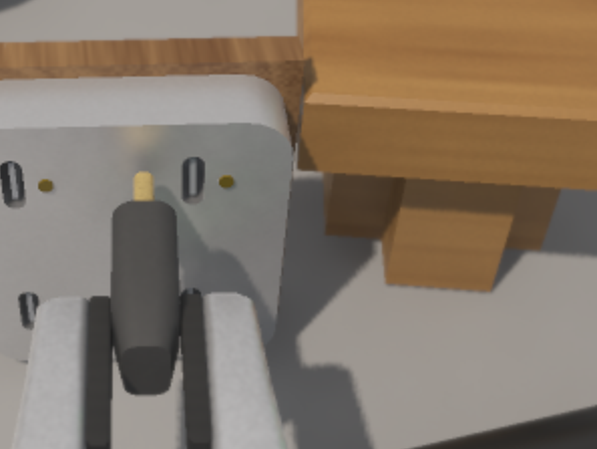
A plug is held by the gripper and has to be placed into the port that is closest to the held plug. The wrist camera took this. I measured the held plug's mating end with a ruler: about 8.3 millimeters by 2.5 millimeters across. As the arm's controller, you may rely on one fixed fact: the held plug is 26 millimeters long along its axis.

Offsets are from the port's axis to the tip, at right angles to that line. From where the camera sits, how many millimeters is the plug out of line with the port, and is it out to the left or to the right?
6.4 mm, to the left
